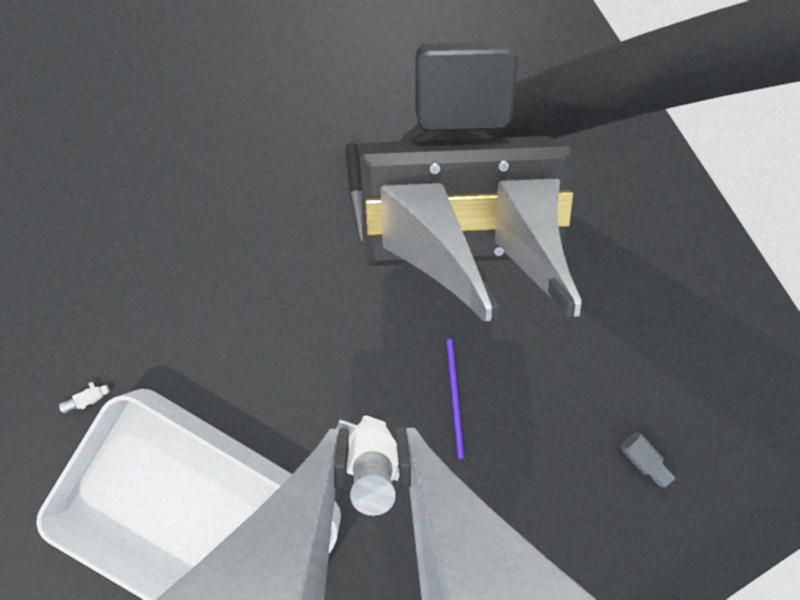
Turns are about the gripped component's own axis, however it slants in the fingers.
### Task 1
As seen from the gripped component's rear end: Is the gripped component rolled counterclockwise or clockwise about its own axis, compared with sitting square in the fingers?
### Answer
clockwise
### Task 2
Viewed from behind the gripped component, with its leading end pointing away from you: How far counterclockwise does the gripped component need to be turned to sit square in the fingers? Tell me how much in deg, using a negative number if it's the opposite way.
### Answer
20
